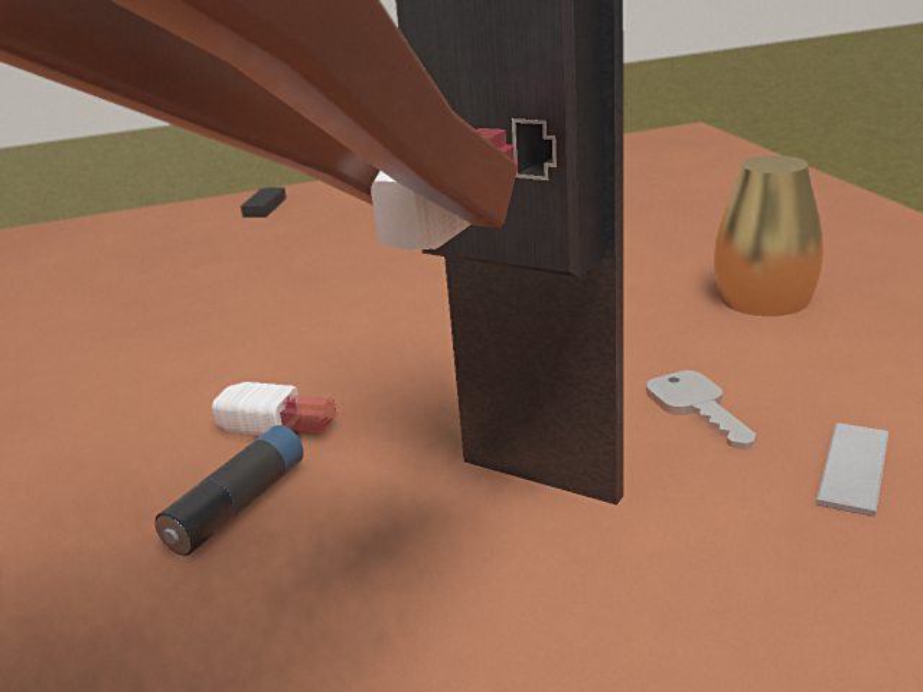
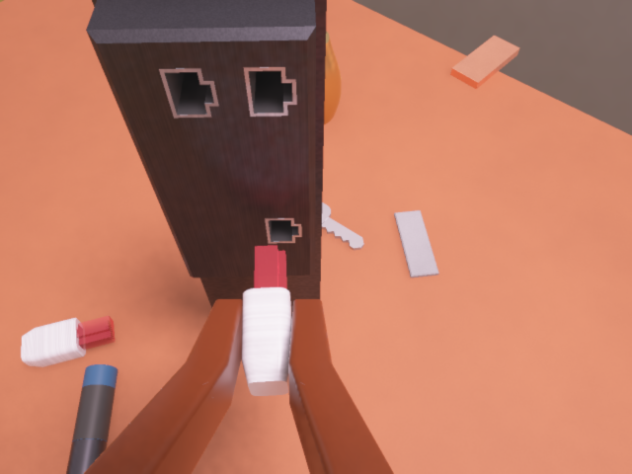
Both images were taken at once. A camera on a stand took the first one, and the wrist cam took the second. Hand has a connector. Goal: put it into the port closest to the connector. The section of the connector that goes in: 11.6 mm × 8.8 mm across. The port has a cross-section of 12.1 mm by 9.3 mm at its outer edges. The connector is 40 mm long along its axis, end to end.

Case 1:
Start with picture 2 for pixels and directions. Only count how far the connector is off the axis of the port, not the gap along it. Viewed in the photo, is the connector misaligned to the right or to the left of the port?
Left
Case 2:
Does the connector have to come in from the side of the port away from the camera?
No
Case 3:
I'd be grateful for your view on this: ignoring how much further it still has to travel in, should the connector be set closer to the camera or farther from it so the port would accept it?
farther
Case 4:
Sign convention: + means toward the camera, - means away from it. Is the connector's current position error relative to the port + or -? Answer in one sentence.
The error is +.
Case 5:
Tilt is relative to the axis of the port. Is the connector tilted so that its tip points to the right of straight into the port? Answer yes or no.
no
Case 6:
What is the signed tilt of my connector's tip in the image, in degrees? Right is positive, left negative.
-2°
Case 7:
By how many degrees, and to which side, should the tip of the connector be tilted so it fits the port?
2° to the right
